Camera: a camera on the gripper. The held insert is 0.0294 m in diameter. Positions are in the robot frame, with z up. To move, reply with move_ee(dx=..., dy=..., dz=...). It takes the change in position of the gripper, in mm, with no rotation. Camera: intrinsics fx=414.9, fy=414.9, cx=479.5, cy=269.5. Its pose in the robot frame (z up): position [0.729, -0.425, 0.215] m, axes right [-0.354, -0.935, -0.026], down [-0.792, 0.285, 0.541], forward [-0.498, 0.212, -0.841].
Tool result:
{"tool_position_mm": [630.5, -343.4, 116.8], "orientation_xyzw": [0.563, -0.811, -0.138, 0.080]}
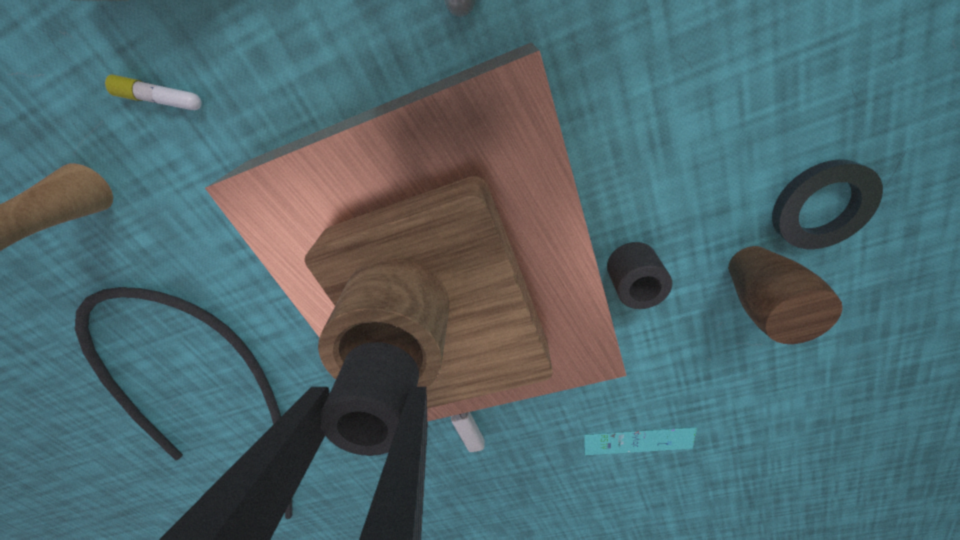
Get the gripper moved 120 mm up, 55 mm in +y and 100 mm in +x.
move_ee(dx=100.0, dy=55.0, dz=120.0)
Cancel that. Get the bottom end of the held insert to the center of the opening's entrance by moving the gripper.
move_ee(dx=3.9, dy=-0.5, dz=-3.6)
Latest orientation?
[0.563, -0.811, -0.138, 0.080]
